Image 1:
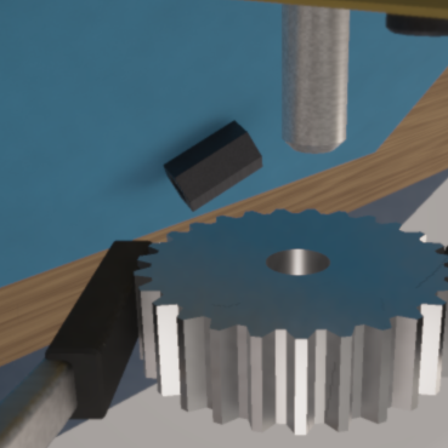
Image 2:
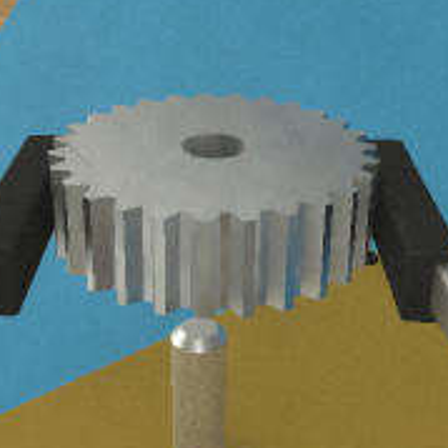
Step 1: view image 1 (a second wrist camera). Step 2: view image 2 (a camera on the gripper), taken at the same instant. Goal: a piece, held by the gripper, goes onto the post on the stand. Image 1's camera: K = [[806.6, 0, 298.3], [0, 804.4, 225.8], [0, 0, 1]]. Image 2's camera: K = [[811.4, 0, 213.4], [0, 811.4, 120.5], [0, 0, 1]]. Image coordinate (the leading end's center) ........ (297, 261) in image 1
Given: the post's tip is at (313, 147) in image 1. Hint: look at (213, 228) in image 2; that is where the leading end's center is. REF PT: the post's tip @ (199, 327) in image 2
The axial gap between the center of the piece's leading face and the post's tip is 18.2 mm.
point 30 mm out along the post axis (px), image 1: (310, 331)
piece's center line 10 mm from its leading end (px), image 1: (297, 319)
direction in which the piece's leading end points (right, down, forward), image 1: [0.01, -0.94, -0.35]
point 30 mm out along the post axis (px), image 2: (199, 160)
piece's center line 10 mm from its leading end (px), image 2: (213, 170)
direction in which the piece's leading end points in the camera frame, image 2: [-0.01, 0.94, 0.35]
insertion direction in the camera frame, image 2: [-0.01, 0.94, 0.35]
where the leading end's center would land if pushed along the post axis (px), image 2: (212, 326)
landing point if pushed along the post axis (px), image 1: (298, 146)
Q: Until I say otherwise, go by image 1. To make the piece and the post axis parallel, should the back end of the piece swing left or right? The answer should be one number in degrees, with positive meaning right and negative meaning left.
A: 0
